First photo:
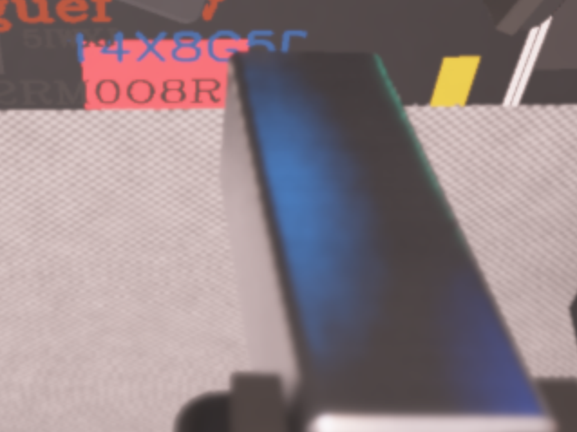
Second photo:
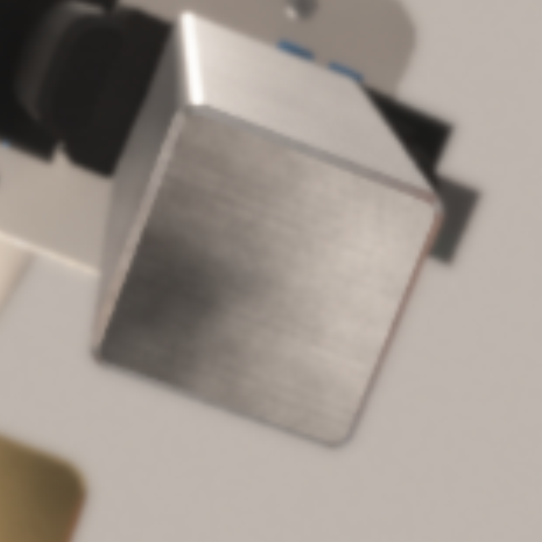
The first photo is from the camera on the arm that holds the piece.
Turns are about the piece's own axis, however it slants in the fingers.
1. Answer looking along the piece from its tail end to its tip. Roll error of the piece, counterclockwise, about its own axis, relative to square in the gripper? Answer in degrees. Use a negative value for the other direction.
-3

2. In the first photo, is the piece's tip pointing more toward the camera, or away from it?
Away

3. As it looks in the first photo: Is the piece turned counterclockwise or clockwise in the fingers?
Clockwise
